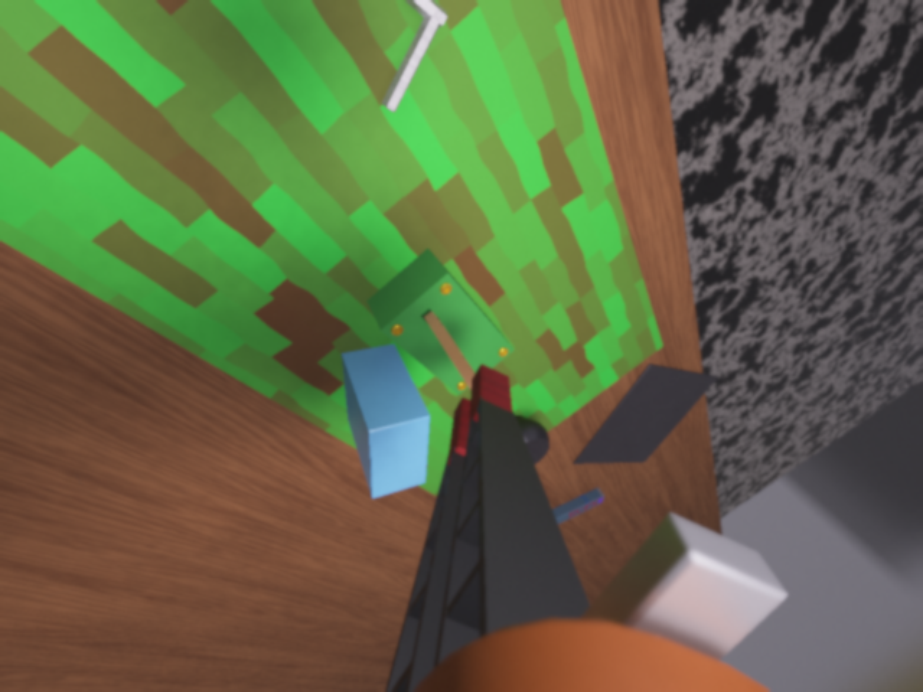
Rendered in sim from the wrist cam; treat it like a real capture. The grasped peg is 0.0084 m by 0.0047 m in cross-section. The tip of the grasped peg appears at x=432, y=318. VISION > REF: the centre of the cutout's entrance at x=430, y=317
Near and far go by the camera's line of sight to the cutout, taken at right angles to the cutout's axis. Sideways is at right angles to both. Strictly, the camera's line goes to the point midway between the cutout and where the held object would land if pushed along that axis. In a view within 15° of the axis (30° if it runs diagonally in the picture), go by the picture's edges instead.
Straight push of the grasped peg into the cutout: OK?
Not yet. Swing the grasped peg's tail end 2 degrees toward the viewer, pivoting on its tip. Roll it 4 degrees anticlockwise, as seen from its tail end. Then push it straight in.
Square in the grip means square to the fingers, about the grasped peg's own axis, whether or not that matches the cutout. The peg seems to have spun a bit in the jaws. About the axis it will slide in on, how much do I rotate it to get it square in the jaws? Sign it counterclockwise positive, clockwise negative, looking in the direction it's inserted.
30°
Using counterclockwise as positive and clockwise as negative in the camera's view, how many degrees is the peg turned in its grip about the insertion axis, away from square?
-30°
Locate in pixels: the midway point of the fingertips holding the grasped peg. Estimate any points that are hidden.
x=481, y=395
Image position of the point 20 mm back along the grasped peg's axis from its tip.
x=448, y=344
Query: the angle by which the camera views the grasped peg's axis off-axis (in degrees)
43 degrees
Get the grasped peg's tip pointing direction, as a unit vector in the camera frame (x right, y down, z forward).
[-0.42, -0.61, 0.68]
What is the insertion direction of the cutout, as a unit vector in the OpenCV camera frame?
[-0.39, -0.59, 0.70]
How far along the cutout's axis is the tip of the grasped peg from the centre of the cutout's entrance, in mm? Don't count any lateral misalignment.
1.4 mm
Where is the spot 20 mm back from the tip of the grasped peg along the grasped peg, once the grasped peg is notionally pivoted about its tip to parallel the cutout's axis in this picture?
x=447, y=343
